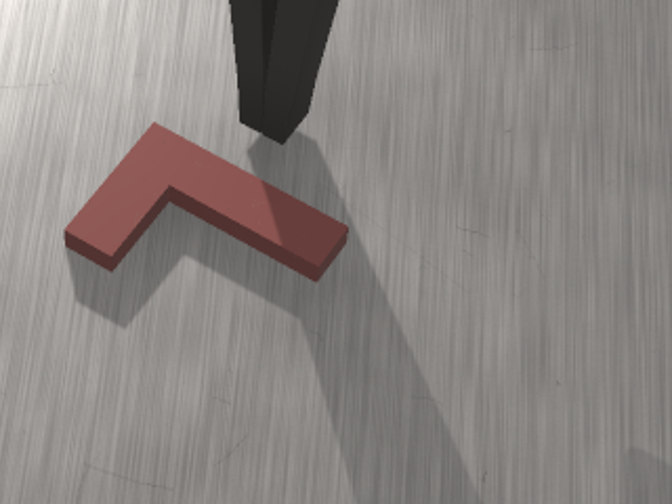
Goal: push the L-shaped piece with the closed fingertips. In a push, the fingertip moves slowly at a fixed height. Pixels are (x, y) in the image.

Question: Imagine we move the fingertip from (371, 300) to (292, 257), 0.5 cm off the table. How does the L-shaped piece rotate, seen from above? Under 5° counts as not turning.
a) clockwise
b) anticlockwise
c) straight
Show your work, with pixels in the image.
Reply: In the image, it goes mostly left.
The center of mass is at (198, 205).
The push's line passes through the center of mass.
Pushing left, through the center of mass, slides it with almost no turn.
Answer: c
